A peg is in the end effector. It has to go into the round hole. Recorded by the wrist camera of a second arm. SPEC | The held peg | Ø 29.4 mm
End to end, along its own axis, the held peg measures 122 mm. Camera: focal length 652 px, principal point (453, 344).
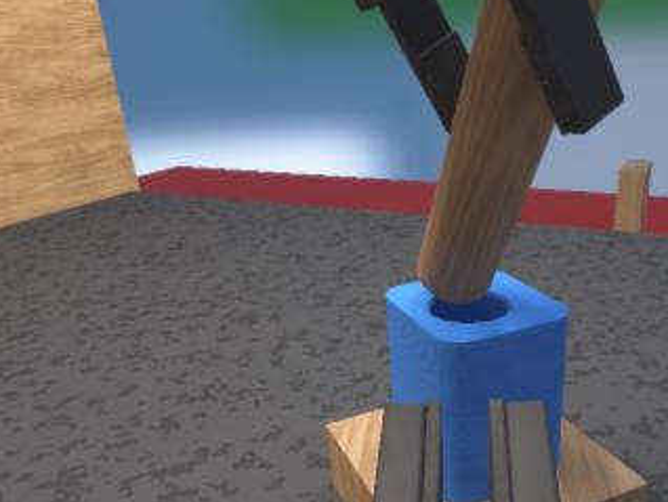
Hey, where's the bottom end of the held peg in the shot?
(454, 273)
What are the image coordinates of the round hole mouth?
(468, 305)
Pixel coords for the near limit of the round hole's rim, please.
(469, 321)
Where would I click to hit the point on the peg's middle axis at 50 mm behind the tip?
(487, 172)
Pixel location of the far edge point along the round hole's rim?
(468, 291)
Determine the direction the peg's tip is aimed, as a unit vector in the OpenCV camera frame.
[-0.21, 0.57, 0.80]
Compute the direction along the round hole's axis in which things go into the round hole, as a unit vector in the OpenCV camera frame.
[0.02, 0.90, 0.44]
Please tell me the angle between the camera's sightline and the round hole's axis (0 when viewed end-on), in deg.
67.6°
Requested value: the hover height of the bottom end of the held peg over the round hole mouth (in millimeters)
8.9 mm
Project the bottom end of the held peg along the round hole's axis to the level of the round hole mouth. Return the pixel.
(454, 295)
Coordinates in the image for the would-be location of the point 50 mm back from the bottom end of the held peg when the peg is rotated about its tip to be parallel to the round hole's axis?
(451, 139)
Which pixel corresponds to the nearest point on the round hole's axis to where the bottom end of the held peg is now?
(468, 283)
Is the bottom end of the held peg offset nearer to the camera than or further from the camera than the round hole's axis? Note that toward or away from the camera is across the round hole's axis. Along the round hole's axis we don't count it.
further
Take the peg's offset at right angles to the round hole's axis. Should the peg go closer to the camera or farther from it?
Closer
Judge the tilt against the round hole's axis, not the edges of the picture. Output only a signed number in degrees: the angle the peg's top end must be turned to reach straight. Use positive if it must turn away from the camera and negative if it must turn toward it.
28.9
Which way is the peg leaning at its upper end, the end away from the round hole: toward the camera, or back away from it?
Toward the camera
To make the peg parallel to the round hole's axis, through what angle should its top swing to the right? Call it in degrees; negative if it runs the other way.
-13.3
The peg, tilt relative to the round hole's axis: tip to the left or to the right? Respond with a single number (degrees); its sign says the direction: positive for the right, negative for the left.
-13.3
